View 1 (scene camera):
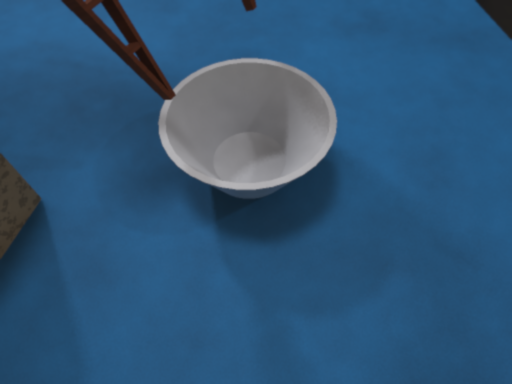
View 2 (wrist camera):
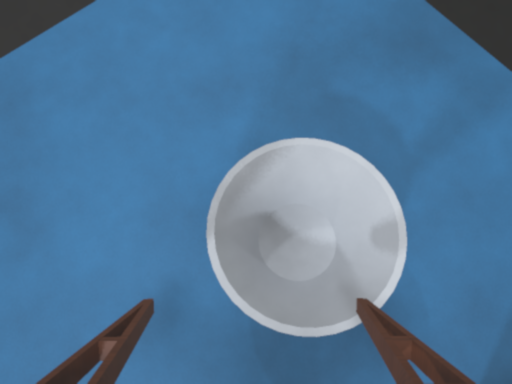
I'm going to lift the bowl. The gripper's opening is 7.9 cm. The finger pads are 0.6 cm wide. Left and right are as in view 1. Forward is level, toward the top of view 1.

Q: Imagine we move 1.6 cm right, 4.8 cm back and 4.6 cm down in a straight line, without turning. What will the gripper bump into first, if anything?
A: The bowl
